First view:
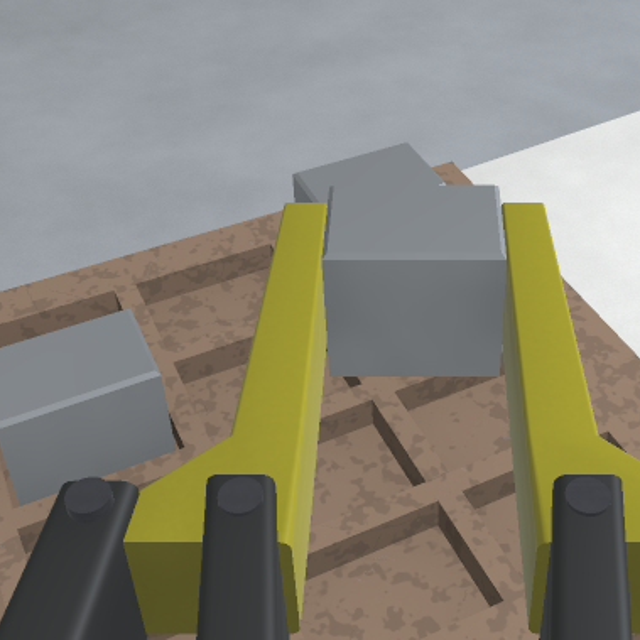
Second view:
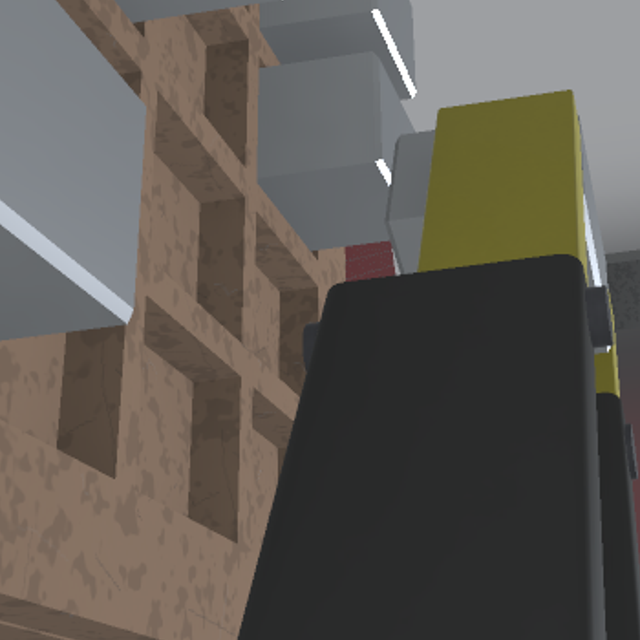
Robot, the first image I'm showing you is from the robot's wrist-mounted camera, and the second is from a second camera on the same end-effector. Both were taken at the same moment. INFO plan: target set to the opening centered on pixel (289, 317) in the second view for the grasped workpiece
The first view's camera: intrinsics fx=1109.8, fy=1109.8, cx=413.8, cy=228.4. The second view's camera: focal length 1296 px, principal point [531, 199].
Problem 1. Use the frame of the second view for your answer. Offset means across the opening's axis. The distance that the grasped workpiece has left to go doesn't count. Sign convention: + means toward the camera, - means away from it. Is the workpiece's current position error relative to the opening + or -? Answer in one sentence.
The error is +.
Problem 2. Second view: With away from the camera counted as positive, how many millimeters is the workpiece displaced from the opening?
-13.2 mm
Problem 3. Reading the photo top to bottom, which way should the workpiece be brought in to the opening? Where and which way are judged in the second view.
Toward the bottom
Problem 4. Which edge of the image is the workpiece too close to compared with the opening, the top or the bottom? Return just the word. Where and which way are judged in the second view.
top
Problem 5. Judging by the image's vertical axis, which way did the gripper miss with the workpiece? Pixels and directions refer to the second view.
Up
